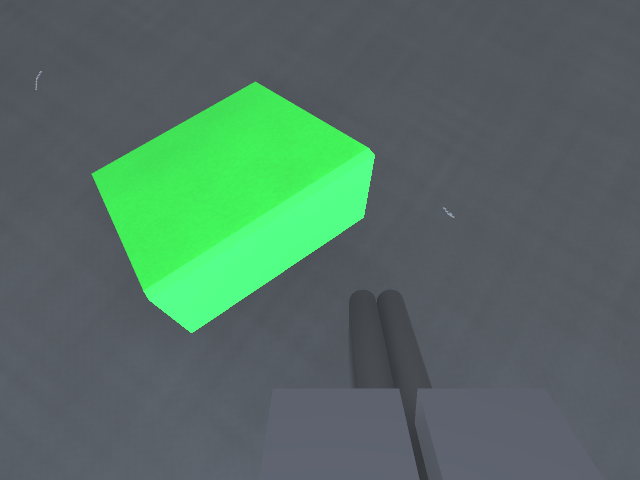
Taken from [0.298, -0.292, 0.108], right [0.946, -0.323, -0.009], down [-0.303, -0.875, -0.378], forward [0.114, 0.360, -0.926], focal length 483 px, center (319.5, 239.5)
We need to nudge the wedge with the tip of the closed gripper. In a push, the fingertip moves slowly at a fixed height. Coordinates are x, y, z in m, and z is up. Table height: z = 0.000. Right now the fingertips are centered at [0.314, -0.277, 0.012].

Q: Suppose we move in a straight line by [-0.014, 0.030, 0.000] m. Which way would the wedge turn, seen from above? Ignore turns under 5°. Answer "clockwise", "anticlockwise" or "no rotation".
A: no rotation
